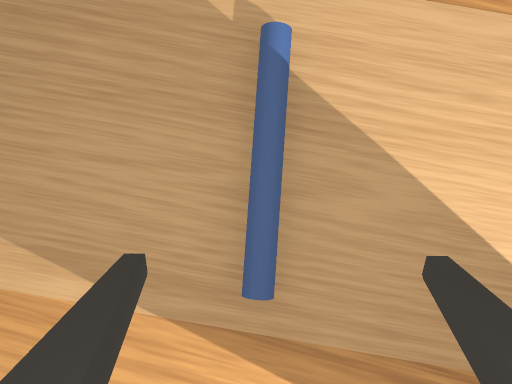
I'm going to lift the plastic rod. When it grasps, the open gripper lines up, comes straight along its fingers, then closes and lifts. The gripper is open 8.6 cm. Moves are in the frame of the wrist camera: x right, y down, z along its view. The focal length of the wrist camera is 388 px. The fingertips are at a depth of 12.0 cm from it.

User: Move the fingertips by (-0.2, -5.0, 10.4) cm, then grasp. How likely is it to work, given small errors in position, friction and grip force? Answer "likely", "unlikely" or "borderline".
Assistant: borderline

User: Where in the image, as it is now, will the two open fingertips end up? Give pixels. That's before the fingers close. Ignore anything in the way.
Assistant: (193, 143) and (342, 145)

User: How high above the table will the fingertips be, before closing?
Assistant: 1.6 cm

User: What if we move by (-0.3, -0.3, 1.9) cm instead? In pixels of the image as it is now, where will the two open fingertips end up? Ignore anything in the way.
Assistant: (154, 244) and (394, 246)

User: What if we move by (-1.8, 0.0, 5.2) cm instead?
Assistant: (138, 241) and (332, 243)

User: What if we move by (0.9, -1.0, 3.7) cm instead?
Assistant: (194, 220) and (406, 222)

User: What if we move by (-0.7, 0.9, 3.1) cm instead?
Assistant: (151, 270) and (372, 272)

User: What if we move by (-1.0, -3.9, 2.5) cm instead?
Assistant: (139, 147) and (368, 149)

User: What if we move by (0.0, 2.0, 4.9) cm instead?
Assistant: (178, 288) and (375, 289)
